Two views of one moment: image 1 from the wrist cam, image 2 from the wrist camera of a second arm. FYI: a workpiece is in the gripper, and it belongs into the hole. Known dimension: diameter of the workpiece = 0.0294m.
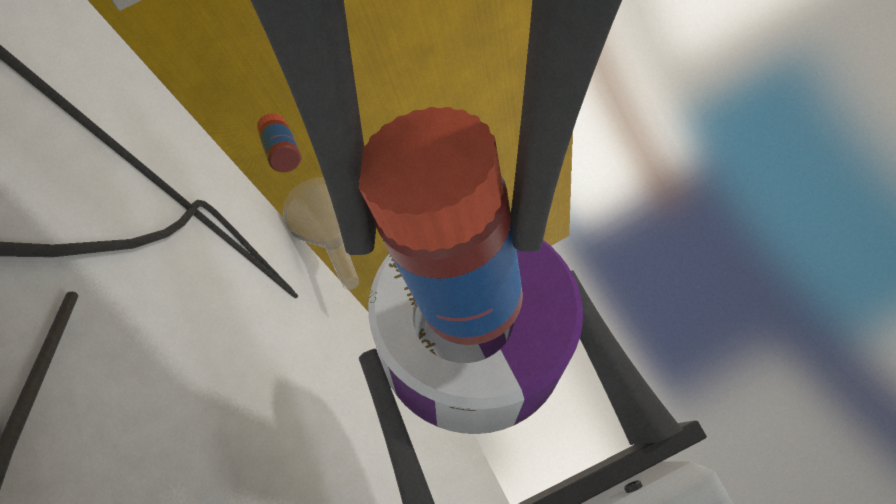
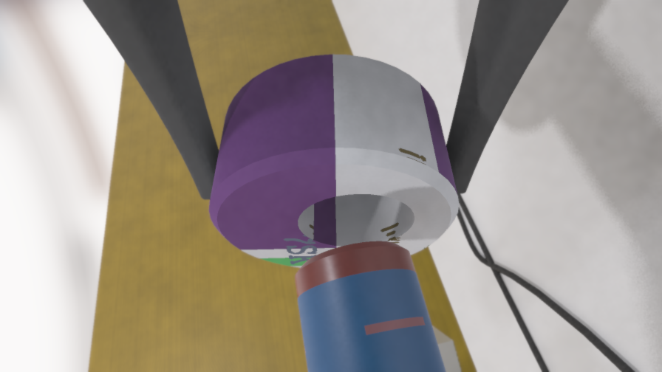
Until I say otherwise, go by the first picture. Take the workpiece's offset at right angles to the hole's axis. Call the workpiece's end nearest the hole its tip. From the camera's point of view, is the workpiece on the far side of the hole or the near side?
The near side

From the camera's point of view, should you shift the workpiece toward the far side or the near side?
The far side

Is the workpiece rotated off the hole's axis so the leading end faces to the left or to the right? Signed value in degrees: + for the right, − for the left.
11

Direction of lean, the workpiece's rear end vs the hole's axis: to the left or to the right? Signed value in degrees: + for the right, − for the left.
-11
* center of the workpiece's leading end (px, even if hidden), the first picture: (472, 300)
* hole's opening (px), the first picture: (463, 314)
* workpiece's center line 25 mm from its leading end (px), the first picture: (457, 255)
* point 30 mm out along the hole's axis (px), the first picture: (465, 264)
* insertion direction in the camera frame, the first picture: [0.00, 0.55, 0.84]
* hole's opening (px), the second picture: (355, 223)
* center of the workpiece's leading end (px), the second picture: (351, 260)
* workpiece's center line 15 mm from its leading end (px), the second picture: (364, 321)
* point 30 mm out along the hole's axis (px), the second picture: (362, 340)
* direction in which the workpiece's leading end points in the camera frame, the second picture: [-0.19, -0.87, 0.46]
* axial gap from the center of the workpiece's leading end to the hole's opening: 11.1 mm
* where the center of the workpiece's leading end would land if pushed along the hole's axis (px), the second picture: (349, 221)
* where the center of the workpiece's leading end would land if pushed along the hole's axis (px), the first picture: (471, 316)
